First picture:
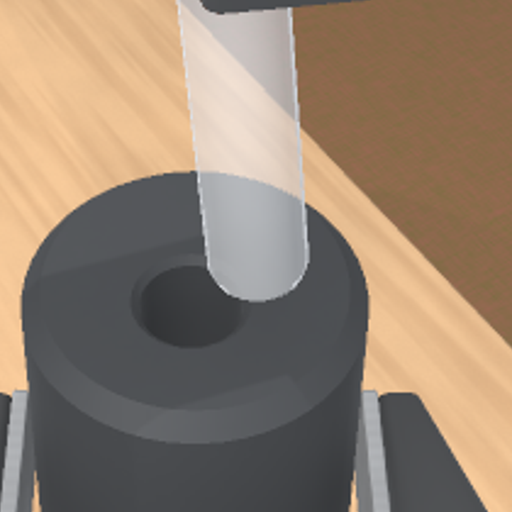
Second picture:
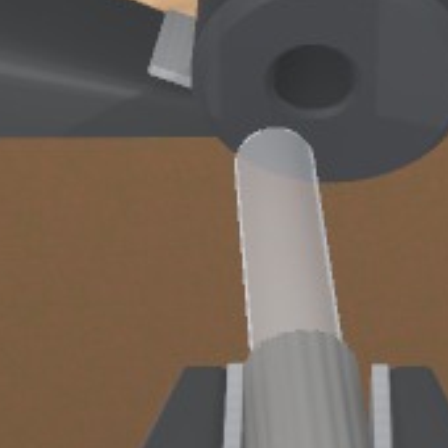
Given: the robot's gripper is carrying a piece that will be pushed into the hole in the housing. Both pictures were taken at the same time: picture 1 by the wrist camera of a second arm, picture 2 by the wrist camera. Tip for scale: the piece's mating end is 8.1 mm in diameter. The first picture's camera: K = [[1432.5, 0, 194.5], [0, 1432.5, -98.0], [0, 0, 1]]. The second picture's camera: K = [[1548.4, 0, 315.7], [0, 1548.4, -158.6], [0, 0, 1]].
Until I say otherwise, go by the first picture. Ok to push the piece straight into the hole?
Not yet. Tilt the piece's tail end 5° right and 4° towards the camera, pivoting on its leading end. Shift the piece 5.5 mm left and 2.2 mm away from the camera. Then push it straight in.

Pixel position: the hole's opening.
(191, 299)

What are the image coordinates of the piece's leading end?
(258, 267)

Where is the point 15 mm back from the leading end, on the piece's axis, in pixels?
(244, 117)

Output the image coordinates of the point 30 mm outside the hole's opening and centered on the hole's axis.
(190, 14)

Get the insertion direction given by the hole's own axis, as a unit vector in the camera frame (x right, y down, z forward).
[0.00, 0.84, 0.55]

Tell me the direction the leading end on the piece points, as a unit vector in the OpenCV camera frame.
[0.09, 0.87, 0.48]

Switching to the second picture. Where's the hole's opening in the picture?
(313, 81)

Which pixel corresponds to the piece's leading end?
(273, 155)

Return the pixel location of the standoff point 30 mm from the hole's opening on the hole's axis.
(312, 307)

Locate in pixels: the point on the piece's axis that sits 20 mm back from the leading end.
(290, 298)

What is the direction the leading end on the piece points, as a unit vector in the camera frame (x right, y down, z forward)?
[-0.10, -0.47, 0.88]

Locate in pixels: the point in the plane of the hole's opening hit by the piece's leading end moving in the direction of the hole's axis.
(274, 113)

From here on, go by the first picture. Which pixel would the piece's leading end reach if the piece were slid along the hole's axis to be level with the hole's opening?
(256, 322)
